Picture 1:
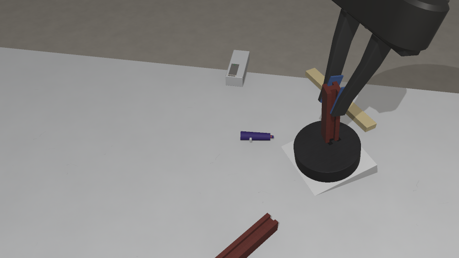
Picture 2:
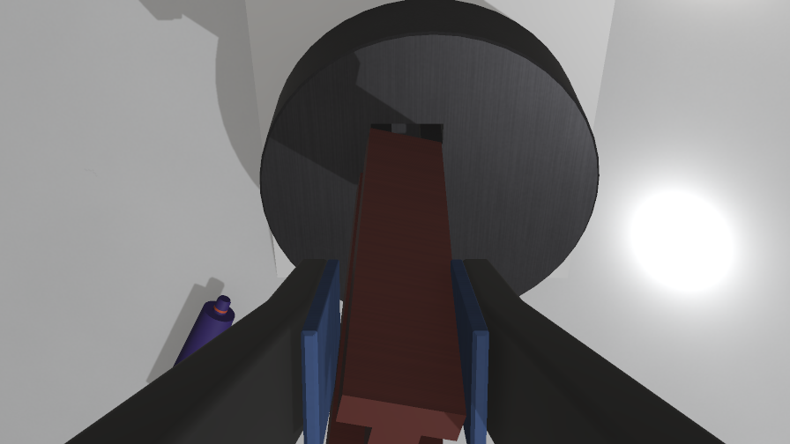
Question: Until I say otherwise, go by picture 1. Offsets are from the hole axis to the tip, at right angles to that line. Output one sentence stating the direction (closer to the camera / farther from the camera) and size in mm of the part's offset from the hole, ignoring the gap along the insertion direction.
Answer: The part is 0.6 mm farther from the camera.
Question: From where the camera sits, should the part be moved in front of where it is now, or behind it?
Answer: in front
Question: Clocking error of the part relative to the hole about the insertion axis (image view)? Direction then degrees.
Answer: CW 12.2 deg
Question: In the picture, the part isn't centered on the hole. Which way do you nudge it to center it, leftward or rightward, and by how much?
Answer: Rightward, 2.5 mm
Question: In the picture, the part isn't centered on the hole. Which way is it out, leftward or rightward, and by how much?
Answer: Leftward, 2.5 mm
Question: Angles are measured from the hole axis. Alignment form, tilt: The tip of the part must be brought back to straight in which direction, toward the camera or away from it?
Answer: The tip must be brought back 2.3° away from the camera.
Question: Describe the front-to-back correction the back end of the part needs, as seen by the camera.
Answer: Leaning toward the camera
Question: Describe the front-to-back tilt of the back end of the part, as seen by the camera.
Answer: Leaning away from the camera
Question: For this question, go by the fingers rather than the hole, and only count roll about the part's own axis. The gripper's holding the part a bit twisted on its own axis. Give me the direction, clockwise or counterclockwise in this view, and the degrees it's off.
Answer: Clockwise, 12.2°
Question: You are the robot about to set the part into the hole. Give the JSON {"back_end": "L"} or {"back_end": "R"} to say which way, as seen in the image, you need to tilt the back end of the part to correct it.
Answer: {"back_end": "L"}
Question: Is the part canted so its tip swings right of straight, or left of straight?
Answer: Left
